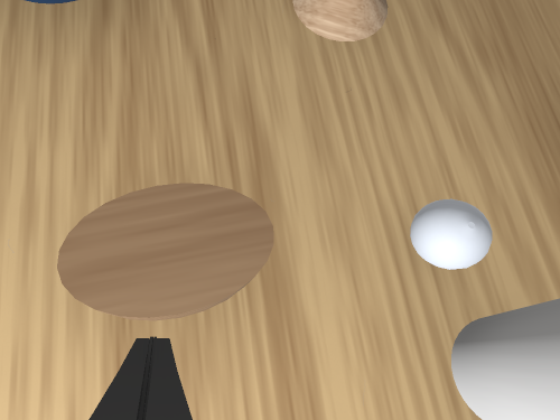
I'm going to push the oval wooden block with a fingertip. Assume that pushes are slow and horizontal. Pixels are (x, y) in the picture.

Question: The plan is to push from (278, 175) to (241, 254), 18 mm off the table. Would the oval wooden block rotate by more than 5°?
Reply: Yes
